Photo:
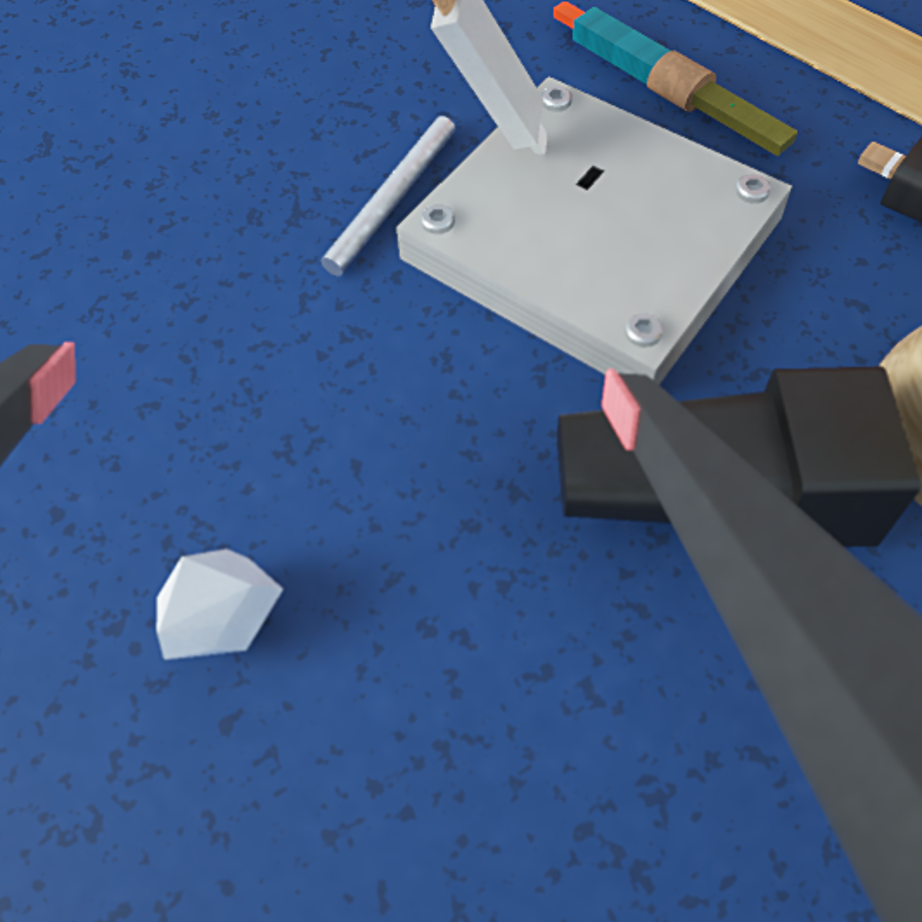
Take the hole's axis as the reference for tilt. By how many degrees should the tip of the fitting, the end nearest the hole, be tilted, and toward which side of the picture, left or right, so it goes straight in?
25° to the left
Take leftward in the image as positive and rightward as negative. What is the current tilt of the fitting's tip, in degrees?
-25°
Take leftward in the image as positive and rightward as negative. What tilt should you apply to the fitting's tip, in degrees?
25°
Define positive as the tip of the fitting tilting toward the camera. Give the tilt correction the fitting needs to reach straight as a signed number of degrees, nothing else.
8
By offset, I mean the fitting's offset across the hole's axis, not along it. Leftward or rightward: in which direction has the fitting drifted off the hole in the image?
Leftward
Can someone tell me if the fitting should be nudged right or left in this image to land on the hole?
It should be nudged right.
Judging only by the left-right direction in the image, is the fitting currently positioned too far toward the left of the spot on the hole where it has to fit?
Yes
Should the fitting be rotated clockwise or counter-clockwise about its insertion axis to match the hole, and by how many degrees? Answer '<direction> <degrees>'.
clockwise 26
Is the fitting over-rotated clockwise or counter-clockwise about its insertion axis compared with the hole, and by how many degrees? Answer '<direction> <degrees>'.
counter-clockwise 26
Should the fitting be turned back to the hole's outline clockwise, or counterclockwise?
clockwise
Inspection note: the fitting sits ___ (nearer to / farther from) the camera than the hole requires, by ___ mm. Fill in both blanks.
Farther from, 7 mm
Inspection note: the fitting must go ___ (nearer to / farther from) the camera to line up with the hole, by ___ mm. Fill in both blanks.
Nearer to, 7 mm
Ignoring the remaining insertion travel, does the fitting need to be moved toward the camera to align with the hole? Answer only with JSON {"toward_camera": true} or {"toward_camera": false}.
{"toward_camera": true}
